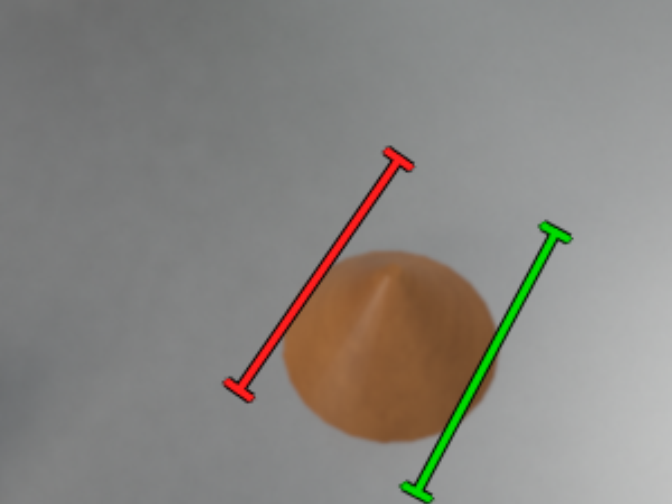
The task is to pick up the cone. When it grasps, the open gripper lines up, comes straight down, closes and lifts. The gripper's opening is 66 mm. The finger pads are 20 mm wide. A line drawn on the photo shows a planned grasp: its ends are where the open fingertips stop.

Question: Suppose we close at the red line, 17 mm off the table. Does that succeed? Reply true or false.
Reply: false
